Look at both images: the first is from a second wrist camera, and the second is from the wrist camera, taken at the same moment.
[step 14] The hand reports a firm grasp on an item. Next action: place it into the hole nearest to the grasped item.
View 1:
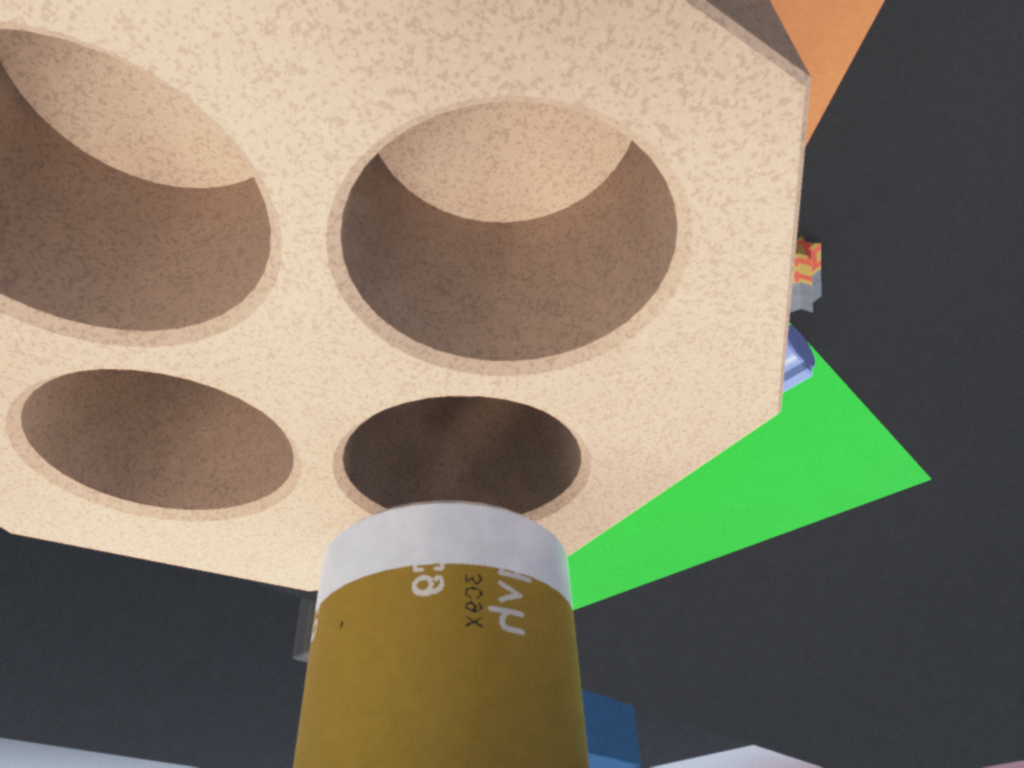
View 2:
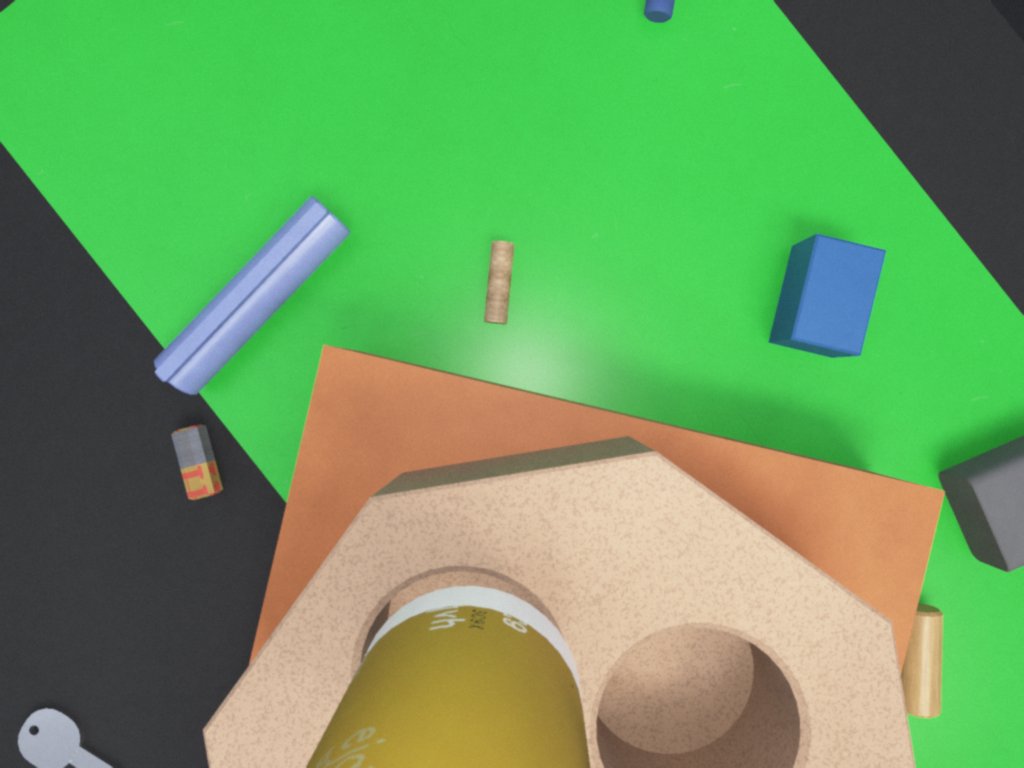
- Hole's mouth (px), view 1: (463, 473)
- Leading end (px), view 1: (446, 562)
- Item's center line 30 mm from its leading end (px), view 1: (444, 708)
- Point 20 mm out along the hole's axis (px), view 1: (462, 556)
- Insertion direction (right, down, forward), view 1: [-0.04, -0.78, 0.62]
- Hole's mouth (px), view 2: (460, 675)
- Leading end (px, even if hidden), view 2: (470, 690)
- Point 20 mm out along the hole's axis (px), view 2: (453, 709)
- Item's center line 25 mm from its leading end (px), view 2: (459, 749)
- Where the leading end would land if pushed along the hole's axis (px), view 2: (475, 659)
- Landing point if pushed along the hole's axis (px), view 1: (448, 484)

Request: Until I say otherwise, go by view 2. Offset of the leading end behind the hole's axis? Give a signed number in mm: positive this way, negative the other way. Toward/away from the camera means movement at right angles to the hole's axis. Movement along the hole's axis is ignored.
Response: -4.9

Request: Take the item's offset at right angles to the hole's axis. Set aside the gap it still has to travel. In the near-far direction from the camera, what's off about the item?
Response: It's too near the camera.

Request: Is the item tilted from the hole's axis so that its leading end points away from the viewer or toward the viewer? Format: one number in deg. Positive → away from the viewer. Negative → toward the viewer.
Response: -3.7

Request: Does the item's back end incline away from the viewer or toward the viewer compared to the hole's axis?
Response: Away
